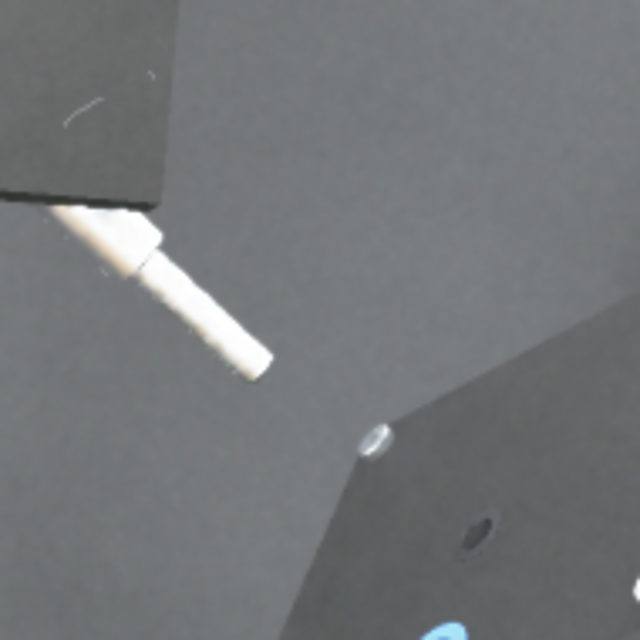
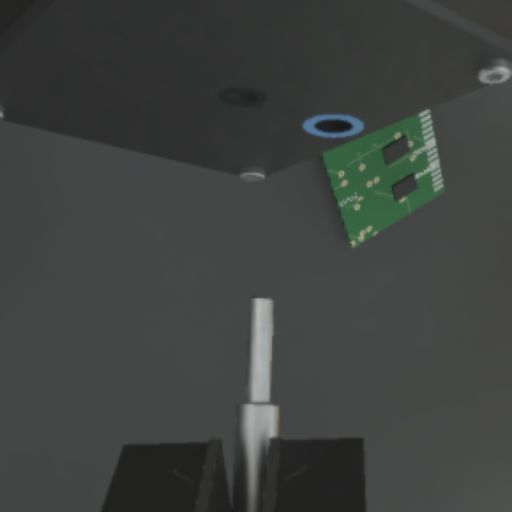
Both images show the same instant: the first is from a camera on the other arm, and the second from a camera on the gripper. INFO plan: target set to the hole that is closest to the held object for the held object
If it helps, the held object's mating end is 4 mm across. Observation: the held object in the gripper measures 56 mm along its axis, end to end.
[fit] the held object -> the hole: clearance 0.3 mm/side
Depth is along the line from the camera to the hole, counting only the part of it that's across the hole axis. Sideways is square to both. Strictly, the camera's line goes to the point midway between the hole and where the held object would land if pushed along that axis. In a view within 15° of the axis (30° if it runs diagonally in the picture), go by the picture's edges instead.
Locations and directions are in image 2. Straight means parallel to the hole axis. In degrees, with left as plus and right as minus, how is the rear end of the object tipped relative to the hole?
+3.4°
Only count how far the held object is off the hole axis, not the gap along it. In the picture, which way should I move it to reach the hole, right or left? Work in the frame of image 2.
left
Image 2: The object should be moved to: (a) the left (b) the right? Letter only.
a
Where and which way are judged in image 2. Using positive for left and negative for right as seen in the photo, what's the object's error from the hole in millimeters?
-2.4 mm
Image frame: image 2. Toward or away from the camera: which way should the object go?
Toward the camera
